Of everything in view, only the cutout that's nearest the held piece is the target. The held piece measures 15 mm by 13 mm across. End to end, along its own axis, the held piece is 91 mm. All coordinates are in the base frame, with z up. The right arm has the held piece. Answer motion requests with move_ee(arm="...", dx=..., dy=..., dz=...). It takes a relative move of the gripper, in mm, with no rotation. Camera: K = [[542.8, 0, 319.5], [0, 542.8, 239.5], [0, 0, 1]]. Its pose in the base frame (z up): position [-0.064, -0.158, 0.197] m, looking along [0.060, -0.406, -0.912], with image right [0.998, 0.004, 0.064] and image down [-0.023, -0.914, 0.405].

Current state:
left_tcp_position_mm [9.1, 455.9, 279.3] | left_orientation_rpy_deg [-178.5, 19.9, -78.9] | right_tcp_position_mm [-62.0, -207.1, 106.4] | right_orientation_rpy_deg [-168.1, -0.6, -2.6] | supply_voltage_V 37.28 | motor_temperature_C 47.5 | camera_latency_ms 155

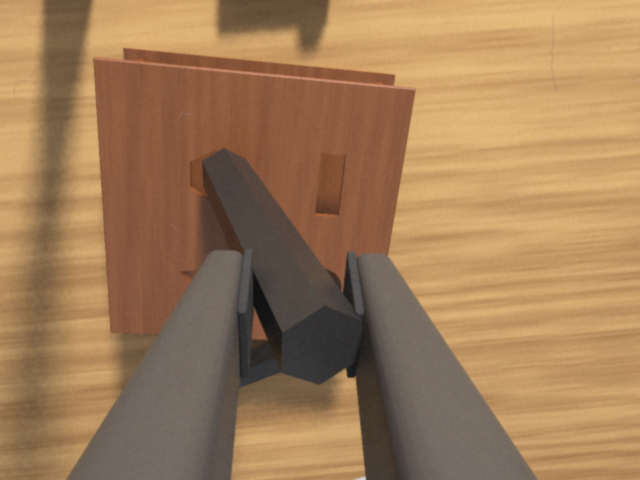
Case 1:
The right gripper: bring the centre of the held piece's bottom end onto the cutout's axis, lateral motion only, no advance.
move_ee(arm="right", dx=-3.7, dy=-3.1, dz=0.0)
